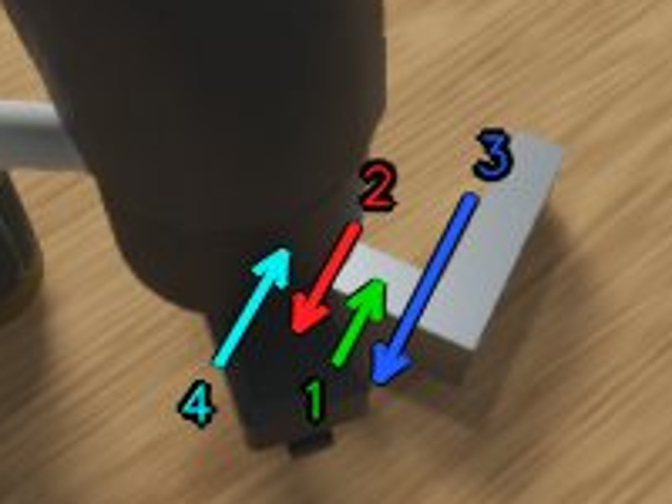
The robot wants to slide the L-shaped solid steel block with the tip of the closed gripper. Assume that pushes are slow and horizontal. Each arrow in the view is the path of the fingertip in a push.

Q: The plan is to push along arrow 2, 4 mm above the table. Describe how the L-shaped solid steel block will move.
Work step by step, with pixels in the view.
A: The push goes from [354, 227] to [298, 327].
In the view, it goes mostly down.
The center of mass is at [432, 270]. Projected to the push's height, it's at [428, 286].
The push's line passes left of the center of mass.
Pushing down, left of the center of mass, turns it counterclockwise.
Answer: It slides, and turns counterclockwise by about 30° (seen from above).
